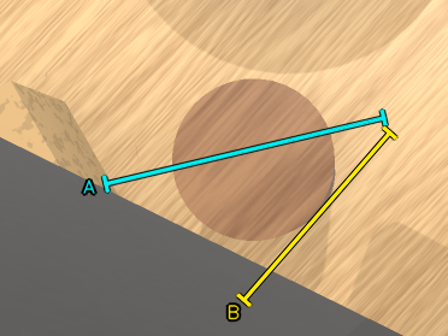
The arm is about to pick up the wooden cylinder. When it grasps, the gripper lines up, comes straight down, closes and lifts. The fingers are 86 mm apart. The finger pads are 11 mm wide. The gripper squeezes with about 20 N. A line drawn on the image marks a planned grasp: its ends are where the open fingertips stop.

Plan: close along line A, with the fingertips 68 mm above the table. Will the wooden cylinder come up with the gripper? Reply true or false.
false
